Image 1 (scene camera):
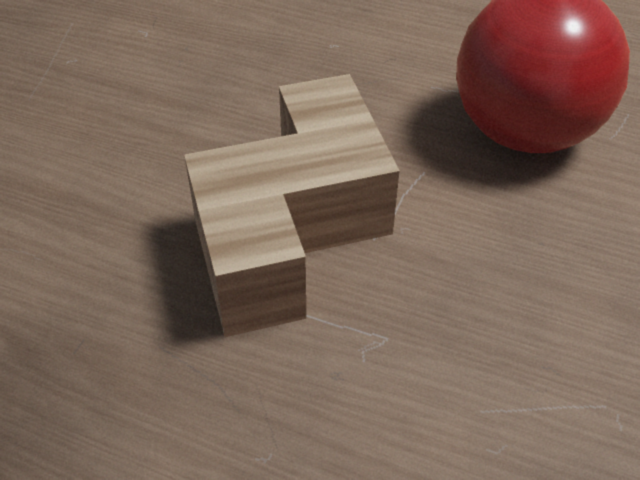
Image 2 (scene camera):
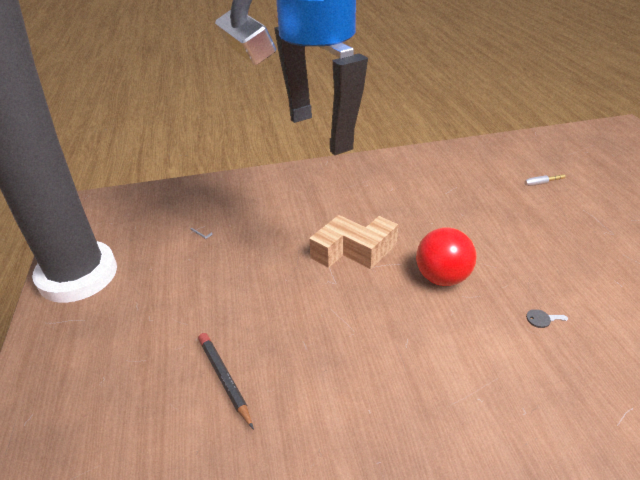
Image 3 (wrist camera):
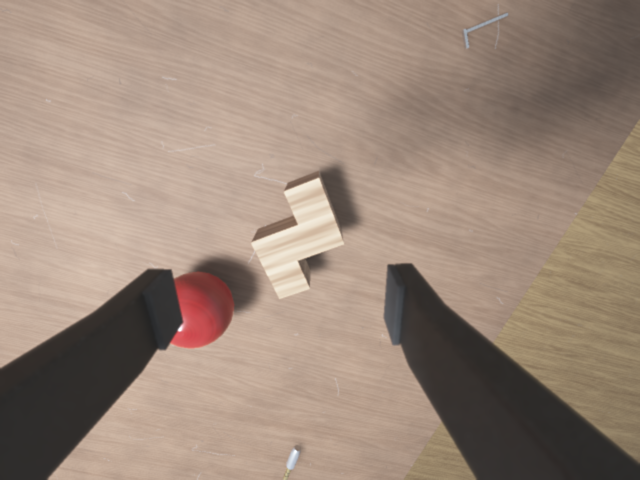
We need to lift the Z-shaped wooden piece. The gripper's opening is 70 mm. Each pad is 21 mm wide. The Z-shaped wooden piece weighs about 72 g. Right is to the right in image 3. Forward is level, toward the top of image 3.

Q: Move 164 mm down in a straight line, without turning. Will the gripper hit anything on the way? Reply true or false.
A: false
